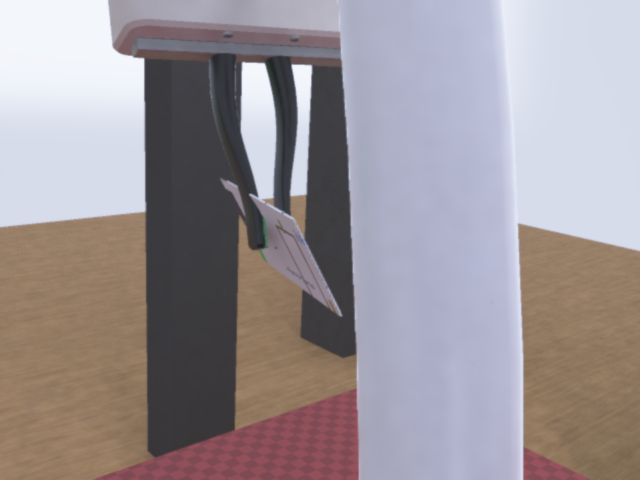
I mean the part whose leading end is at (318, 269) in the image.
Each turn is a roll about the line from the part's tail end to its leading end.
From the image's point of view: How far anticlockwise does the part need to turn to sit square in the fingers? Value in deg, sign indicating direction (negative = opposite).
-30.0
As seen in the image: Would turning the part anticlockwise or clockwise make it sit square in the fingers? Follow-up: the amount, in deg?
30.0° clockwise
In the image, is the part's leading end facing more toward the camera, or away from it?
Toward
